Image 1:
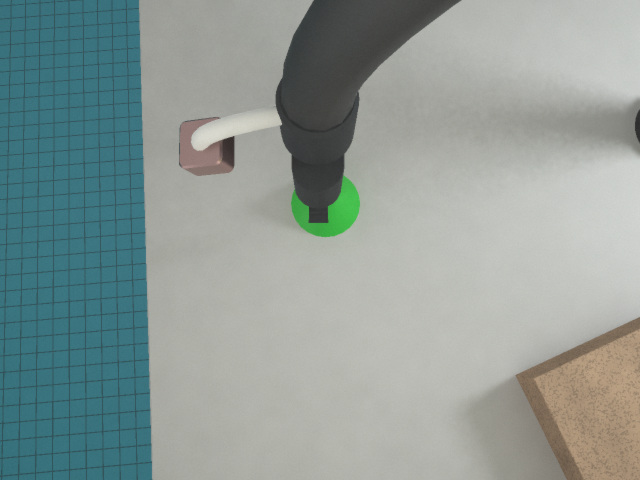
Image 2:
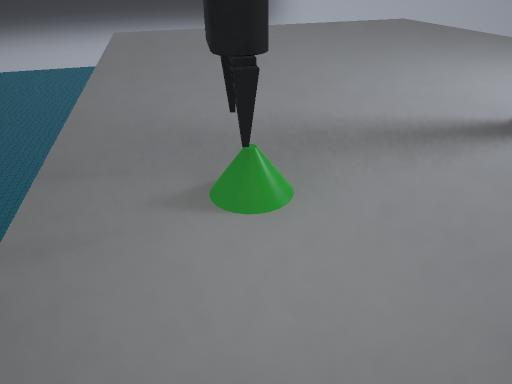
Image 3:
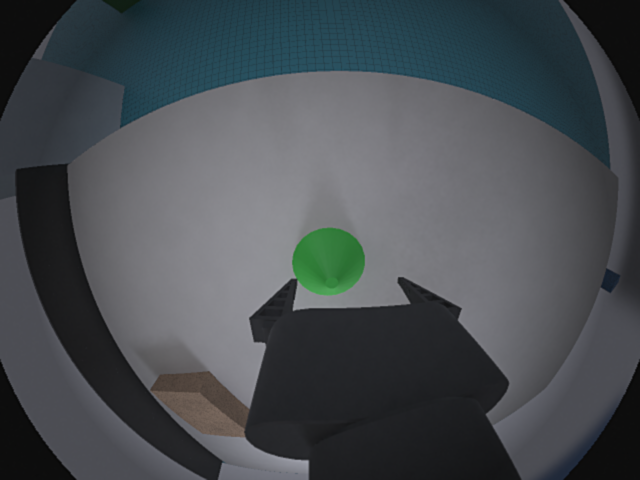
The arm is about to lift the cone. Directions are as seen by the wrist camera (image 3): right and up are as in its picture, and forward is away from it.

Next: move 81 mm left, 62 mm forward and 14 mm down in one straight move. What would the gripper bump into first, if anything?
The cone

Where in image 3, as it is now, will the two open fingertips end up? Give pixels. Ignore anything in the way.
(234, 281) and (305, 283)
